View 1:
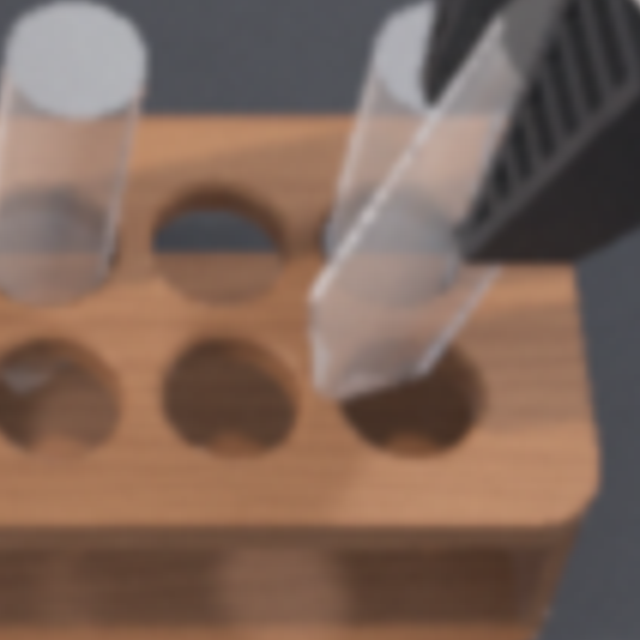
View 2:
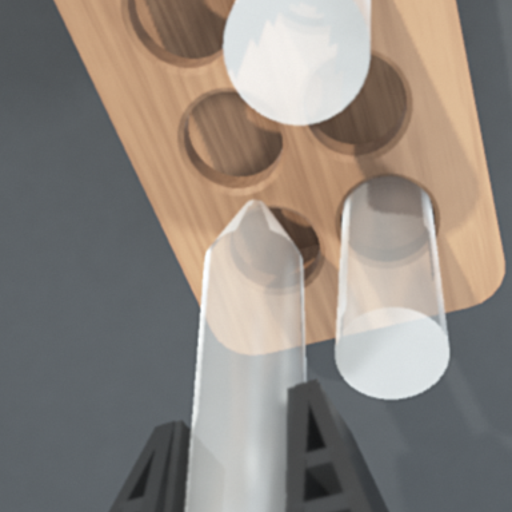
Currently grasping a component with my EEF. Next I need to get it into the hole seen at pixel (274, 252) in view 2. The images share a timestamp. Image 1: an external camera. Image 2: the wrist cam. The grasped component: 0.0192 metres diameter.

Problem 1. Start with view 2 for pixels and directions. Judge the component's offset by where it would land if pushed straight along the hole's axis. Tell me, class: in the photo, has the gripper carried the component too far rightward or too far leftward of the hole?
It has carried it too far leftward.
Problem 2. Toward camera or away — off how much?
10.3 mm toward the camera.
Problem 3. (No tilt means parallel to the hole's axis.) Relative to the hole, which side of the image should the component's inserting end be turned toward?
Right
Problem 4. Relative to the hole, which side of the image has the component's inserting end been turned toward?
Left
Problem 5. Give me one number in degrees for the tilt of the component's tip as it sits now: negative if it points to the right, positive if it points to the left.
+7°
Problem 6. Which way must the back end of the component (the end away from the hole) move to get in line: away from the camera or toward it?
Toward it
